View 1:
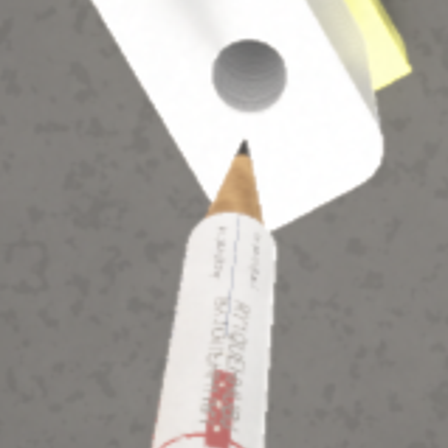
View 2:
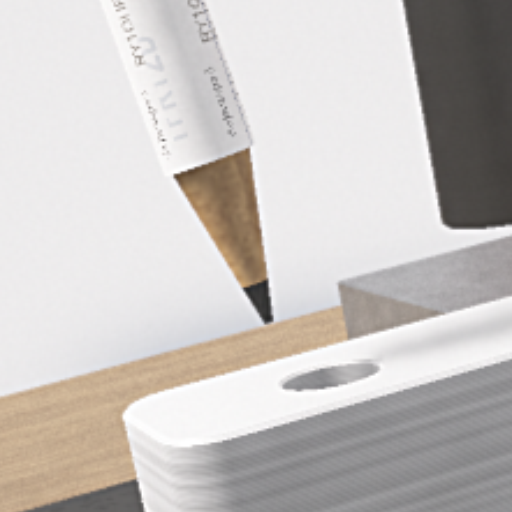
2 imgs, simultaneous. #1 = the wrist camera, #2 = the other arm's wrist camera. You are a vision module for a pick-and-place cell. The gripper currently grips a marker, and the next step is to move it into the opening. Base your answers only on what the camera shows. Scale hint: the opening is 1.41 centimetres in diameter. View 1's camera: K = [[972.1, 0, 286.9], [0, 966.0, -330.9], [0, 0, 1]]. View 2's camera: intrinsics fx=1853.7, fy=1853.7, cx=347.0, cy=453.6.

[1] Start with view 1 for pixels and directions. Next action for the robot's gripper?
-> Tilt the marker's tail end 9 degrees closer to the camera, pivoting on its leading end. Shift the marker 7.2 mm closer to the camera. Then slide it straight in.

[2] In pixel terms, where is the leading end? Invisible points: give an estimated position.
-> (244, 141)

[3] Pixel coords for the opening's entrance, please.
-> (249, 76)

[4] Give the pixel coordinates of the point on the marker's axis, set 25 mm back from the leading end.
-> (231, 256)

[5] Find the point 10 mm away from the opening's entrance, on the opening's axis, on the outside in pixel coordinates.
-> (246, 104)

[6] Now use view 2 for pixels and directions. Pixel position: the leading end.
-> (269, 322)

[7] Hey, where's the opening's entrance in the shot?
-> (330, 374)

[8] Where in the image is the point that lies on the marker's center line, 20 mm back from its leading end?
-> (219, 186)

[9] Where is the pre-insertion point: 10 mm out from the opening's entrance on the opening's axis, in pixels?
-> (317, 305)

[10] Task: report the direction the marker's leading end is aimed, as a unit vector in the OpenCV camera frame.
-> [0.33, 0.92, 0.22]

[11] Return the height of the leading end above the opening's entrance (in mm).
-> 8.7

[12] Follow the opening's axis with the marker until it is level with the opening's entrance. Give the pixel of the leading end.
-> (281, 381)

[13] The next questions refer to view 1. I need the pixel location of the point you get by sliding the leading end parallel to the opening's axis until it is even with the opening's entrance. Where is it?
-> (247, 115)
